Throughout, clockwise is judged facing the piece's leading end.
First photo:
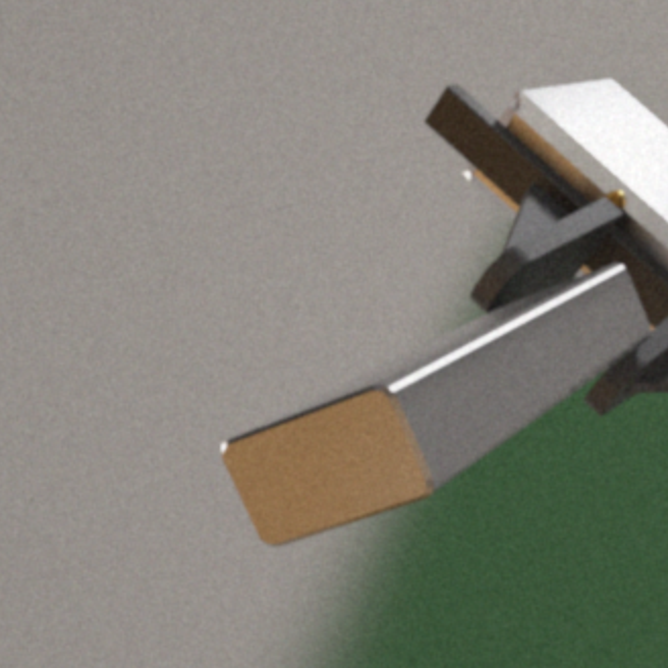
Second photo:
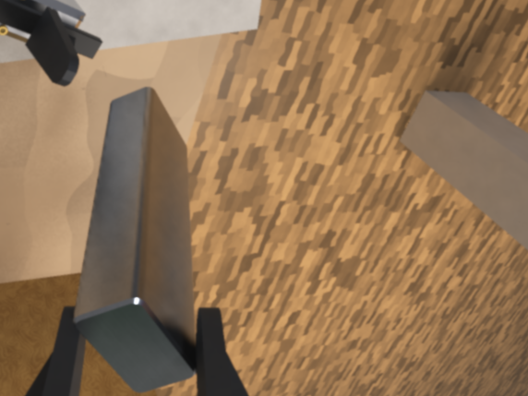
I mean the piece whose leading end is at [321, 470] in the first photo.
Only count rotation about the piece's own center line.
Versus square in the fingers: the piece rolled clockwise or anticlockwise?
Clockwise
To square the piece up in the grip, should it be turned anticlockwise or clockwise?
Anticlockwise
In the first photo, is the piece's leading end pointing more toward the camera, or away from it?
Toward
